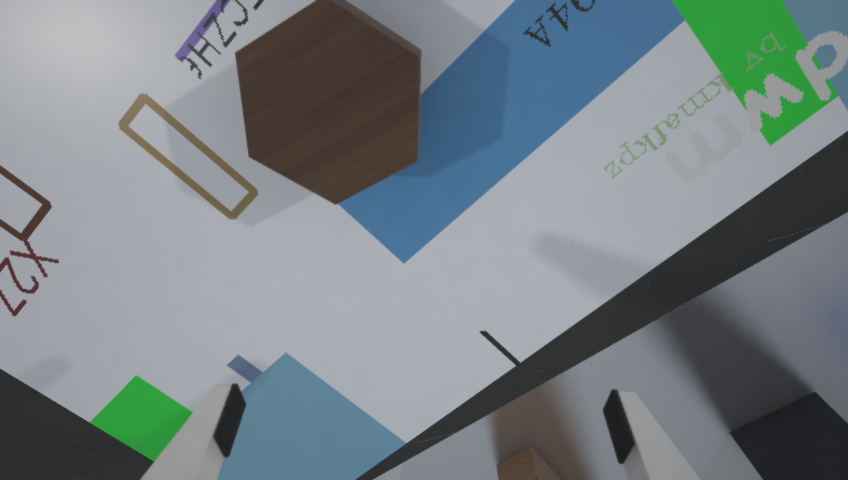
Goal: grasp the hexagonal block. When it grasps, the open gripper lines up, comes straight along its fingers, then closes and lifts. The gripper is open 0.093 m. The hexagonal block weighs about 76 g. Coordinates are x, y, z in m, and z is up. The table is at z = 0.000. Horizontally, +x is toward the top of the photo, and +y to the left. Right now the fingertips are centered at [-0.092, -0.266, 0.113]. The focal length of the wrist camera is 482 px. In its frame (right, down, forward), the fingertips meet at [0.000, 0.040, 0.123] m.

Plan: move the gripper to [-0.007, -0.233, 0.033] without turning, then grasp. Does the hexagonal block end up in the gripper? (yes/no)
no

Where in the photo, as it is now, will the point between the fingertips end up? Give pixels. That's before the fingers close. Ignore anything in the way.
[329, 25]

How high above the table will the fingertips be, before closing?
0.033 m

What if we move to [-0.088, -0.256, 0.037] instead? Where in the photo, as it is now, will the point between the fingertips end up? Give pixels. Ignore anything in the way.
[401, 248]

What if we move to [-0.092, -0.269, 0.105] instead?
[435, 373]

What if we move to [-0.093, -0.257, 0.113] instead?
[390, 396]

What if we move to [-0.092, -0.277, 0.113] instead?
[467, 397]
